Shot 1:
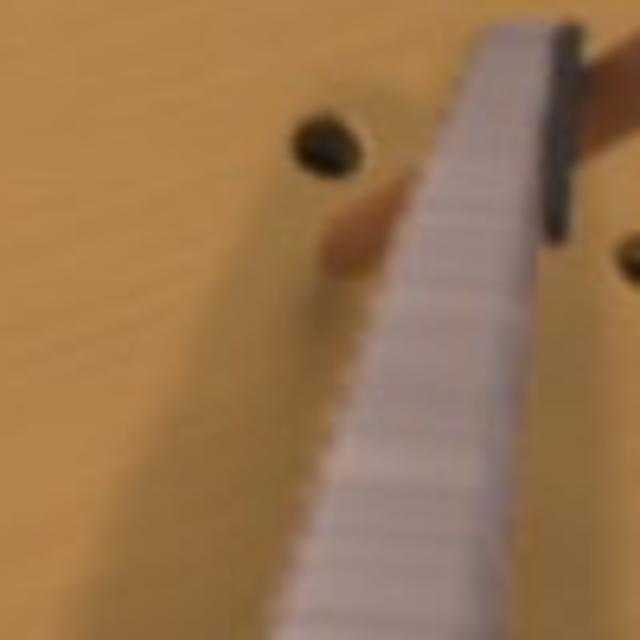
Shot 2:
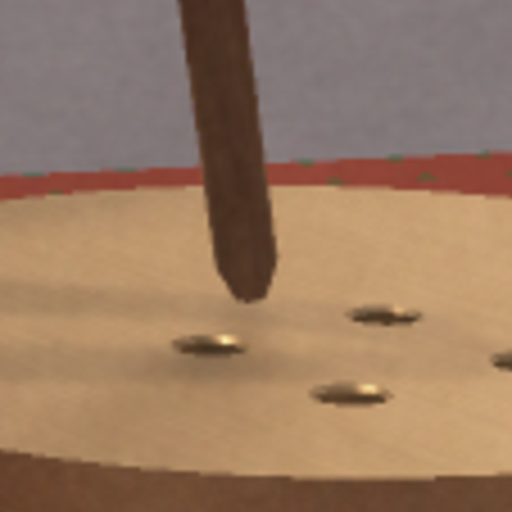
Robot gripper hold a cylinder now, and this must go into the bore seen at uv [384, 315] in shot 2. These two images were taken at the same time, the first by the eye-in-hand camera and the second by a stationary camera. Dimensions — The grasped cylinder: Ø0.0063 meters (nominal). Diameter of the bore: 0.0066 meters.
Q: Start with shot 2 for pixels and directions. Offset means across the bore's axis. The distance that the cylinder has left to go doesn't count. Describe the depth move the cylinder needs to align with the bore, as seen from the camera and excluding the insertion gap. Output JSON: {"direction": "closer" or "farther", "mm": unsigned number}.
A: {"direction": "farther", "mm": 1.7}
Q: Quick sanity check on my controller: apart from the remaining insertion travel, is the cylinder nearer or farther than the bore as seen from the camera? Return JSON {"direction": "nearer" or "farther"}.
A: {"direction": "nearer"}
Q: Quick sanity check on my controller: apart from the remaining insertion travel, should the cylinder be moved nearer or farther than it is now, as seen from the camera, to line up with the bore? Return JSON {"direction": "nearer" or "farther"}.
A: {"direction": "farther"}
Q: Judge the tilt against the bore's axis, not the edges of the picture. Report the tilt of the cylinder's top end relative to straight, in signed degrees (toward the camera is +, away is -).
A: +18.6°
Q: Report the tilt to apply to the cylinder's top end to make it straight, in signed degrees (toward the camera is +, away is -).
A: -18.6°
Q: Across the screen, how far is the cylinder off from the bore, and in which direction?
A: 13.2 mm to the left
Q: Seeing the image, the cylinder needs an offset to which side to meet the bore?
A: The right
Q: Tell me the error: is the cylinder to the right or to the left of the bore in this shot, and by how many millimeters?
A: To the left, 13.2 millimeters
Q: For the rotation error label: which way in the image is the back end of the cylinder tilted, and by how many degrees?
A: Left, 7.1°
